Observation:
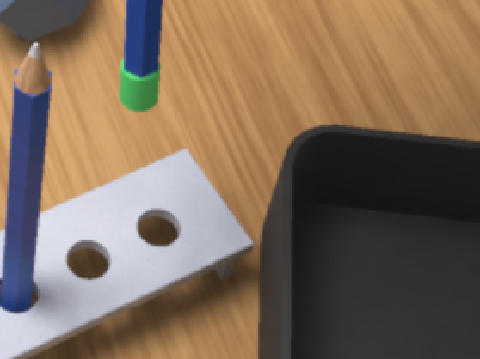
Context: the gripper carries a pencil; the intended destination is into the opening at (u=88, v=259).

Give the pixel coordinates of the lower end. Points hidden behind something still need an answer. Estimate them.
[138, 99]
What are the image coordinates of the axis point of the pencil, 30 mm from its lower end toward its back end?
[143, 17]
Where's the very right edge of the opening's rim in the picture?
[110, 263]
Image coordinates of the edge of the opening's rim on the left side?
[66, 255]
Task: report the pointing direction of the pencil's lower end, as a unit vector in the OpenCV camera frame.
[0.04, 0.68, 0.73]
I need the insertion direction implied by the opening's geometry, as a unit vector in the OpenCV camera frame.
[-0.02, 0.61, 0.79]
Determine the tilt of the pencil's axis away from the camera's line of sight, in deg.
40°
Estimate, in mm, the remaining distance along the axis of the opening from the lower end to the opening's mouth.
67 mm
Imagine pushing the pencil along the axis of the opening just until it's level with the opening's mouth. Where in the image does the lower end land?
[115, 235]
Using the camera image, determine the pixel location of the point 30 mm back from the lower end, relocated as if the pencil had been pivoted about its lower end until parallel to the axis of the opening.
[151, 26]
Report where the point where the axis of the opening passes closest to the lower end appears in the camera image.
[108, 125]
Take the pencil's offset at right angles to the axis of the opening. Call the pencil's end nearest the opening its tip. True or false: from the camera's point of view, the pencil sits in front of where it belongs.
False
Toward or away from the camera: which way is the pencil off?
Away from the camera
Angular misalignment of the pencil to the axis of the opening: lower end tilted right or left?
Right
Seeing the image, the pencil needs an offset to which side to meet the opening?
The left
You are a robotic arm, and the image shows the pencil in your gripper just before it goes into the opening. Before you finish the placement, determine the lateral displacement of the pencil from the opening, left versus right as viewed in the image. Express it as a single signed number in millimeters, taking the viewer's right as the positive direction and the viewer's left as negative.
+6 mm
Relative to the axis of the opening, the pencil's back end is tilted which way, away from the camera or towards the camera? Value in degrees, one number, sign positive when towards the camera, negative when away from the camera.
-5
